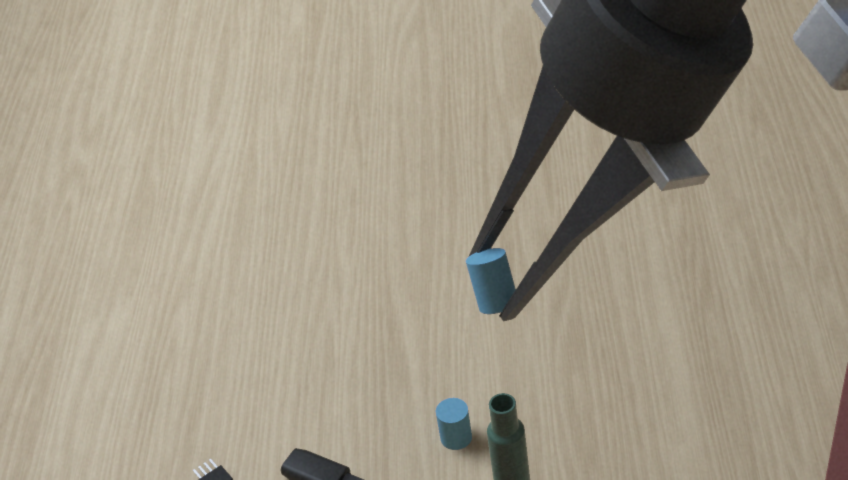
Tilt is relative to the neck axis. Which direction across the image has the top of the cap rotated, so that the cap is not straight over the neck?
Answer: Left
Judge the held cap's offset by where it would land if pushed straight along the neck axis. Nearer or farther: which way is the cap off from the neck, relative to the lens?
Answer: Farther
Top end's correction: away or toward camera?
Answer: toward
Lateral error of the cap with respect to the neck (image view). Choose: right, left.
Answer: Right
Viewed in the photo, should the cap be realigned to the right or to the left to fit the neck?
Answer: Left
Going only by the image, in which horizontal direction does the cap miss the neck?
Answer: Rightward
